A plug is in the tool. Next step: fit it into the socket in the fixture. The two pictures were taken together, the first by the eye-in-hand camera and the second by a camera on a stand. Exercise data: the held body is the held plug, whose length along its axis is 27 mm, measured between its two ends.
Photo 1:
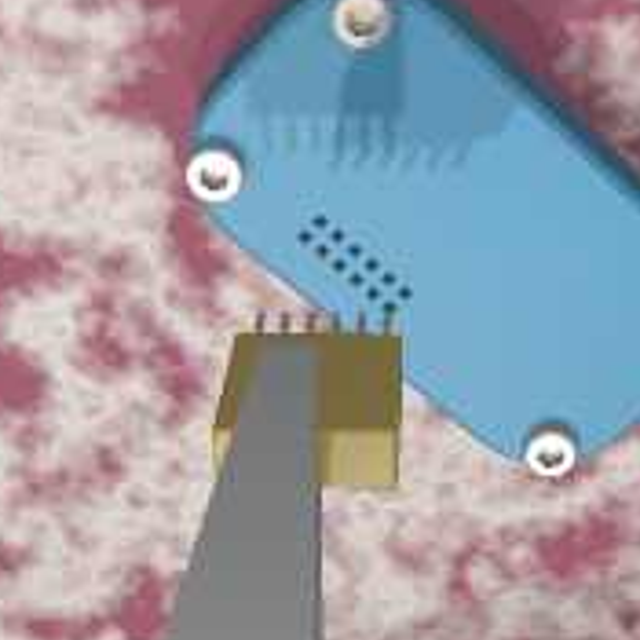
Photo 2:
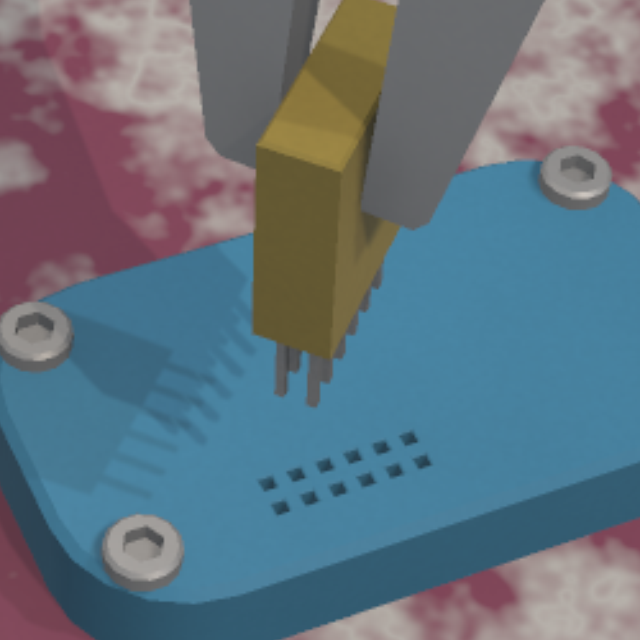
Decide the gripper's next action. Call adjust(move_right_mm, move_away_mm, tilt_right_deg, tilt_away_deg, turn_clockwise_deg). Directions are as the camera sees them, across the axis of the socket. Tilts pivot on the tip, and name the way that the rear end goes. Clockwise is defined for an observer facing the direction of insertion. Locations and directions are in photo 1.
adjust(2.6, 1.9, 1, 3, 43)
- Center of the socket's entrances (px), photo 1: (355,265)
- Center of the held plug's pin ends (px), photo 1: (324,326)
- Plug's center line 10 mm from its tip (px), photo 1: (318,371)
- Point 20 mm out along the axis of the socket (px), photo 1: (348,352)
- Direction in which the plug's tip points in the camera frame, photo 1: [0.02, -0.50, 0.86]
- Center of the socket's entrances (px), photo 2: (345,471)
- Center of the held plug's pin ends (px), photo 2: (329,337)
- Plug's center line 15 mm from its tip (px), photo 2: (337,202)
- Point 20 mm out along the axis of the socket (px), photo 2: (369,313)
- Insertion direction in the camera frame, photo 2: [-0.07, 0.62, 0.78]
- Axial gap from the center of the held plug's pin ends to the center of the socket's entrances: 19 mm
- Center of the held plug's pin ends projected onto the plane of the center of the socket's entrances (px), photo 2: (309,483)
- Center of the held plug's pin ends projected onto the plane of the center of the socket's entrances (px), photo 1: (333,247)
